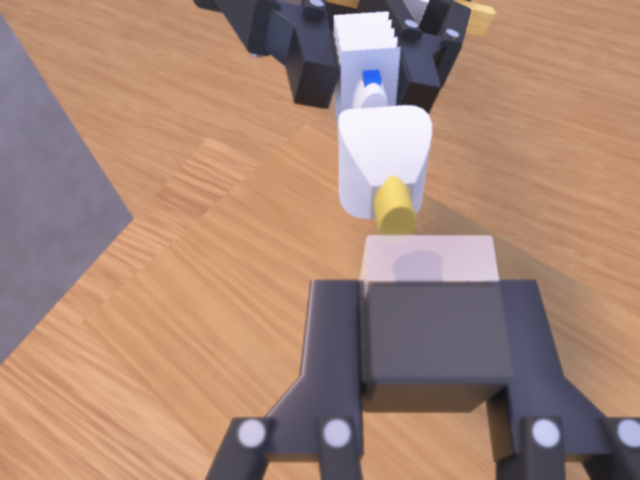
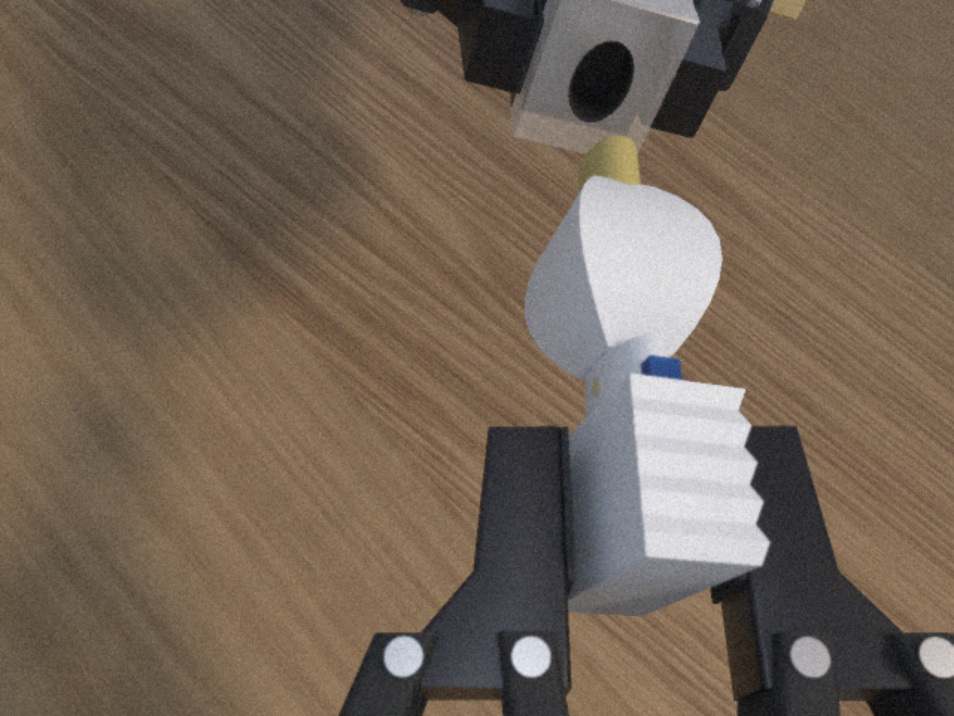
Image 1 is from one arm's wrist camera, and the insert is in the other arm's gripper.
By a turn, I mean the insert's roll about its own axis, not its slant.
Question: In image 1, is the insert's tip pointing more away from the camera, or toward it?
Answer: Toward

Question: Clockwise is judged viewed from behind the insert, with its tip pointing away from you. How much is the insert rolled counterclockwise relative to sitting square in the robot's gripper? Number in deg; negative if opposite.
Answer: -17

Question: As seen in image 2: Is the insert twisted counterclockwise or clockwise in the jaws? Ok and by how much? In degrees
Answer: Clockwise, 17 degrees
